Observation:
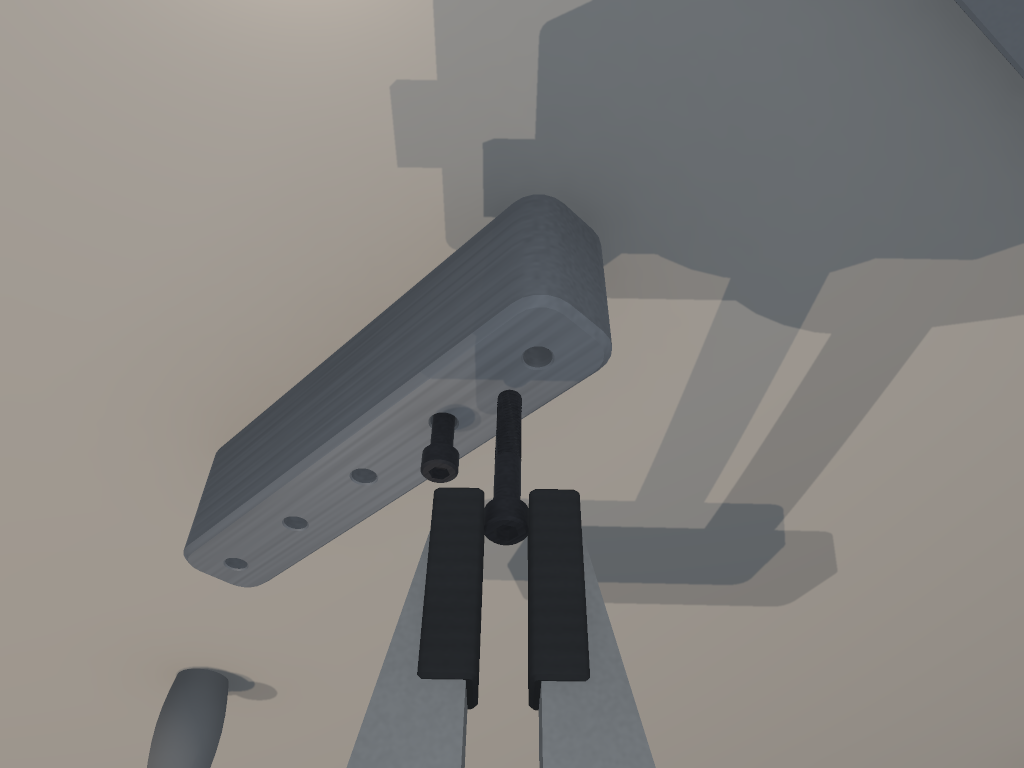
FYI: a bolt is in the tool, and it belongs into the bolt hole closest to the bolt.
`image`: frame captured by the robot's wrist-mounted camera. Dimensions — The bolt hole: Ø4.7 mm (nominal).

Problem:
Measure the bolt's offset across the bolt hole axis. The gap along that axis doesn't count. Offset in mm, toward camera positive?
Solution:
-5.5 mm
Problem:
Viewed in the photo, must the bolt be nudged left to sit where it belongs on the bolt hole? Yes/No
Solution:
No
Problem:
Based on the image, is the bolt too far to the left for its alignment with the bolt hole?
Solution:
Yes
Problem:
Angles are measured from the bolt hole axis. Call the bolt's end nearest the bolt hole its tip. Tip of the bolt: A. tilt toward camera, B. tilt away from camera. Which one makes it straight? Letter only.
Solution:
A
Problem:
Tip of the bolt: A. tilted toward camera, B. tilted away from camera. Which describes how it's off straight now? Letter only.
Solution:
B
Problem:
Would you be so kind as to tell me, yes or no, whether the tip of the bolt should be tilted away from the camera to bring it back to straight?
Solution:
No
